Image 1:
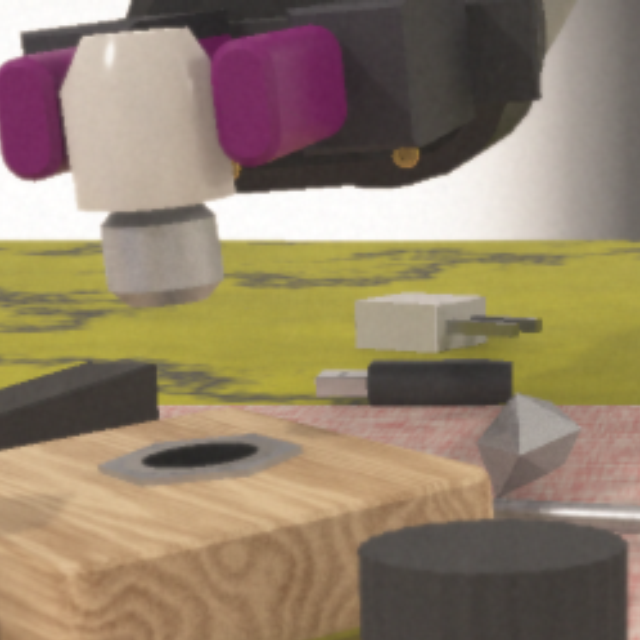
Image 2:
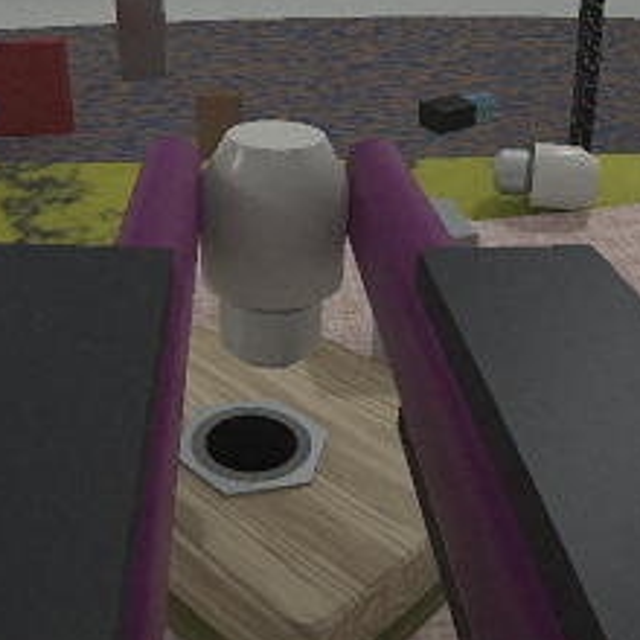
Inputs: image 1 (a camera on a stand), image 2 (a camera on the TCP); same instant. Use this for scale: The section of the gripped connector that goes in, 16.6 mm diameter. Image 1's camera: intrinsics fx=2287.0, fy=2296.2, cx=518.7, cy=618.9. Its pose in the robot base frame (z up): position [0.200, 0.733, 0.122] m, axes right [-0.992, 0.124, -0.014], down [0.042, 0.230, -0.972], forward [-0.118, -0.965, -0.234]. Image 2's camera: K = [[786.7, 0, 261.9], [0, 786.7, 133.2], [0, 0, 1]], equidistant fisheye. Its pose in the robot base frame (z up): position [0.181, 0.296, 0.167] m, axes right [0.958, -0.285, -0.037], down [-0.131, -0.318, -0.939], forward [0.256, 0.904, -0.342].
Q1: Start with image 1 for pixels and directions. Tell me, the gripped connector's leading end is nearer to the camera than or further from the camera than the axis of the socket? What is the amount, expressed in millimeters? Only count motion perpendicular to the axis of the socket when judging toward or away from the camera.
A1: further, 3.2 mm
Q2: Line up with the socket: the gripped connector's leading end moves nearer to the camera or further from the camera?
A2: nearer
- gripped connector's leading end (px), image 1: (168, 300)
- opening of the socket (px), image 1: (200, 455)
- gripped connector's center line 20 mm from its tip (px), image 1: (150, 158)
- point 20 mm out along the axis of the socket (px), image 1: (183, 317)
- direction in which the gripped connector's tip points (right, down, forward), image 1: [0.08, 0.96, 0.28]
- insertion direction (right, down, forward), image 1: [0.08, 0.96, 0.28]
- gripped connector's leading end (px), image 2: (269, 349)
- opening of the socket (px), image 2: (251, 442)
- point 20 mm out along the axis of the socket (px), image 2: (253, 352)
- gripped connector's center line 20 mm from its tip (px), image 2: (273, 240)
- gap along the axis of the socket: 22.2 mm
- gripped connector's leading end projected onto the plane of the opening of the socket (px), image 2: (266, 451)
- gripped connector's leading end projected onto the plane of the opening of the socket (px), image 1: (187, 452)
